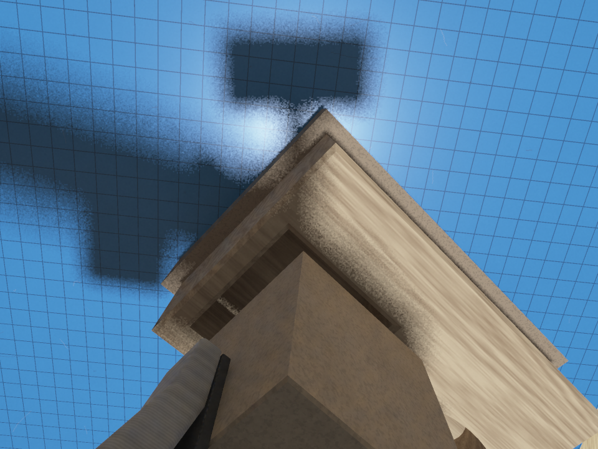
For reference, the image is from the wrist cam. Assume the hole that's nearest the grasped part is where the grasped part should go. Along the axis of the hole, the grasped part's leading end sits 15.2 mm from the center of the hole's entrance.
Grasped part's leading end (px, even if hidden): [305, 356]
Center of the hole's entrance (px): [290, 328]
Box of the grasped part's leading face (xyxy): [197, 252, 418, 443]
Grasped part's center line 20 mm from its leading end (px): [302, 401]
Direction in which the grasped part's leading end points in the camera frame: [0.07, -0.29, 0.95]
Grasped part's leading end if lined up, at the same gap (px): [290, 354]
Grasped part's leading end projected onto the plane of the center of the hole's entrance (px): [304, 330]
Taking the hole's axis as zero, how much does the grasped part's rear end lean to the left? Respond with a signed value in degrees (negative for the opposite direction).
+4
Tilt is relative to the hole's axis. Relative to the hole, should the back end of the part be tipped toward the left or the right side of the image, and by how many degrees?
Toward the right side, 4 degrees
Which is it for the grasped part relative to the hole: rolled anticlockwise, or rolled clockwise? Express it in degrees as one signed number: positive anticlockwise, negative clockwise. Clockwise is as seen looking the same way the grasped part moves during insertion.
+1
